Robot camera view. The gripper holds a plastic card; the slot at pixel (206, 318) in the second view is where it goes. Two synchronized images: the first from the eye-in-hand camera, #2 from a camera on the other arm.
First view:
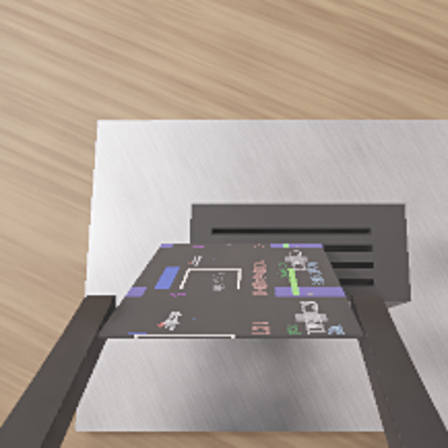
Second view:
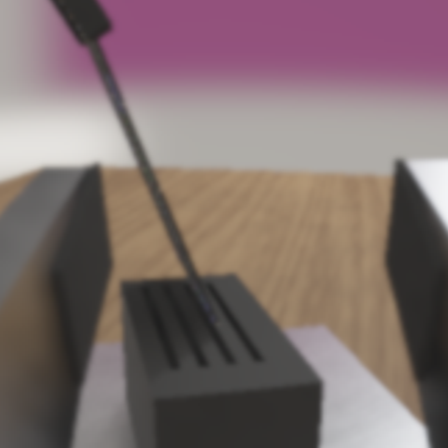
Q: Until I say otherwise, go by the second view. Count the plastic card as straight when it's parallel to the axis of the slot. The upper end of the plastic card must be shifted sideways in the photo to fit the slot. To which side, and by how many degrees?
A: Right, 21.2°
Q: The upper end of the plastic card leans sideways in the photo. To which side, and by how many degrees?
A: Left, 21.2°
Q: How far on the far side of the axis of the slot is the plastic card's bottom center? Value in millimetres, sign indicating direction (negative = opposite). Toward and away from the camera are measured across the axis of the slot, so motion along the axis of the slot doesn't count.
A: 17.0
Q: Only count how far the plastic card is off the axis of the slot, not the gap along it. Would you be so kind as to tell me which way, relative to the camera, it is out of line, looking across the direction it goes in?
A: Away from the camera
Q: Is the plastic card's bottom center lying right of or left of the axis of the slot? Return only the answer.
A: left
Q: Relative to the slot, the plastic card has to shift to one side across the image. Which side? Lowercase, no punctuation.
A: right
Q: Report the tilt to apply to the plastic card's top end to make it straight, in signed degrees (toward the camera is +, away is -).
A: -4.6°
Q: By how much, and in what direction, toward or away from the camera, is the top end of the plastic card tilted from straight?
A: 4.6° toward the camera
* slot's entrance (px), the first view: (291, 248)
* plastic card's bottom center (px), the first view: (241, 244)
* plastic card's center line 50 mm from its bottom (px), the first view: (236, 286)
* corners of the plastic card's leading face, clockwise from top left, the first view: (166, 243), (316, 243), (316, 245), (166, 245)
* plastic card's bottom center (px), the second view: (196, 288)
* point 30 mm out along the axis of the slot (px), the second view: (205, 194)
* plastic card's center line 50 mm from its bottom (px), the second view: (120, 111)
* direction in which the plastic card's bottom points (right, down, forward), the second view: [0.36, 0.87, 0.33]
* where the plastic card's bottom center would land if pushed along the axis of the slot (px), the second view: (196, 295)
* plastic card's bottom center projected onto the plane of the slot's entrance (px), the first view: (241, 245)
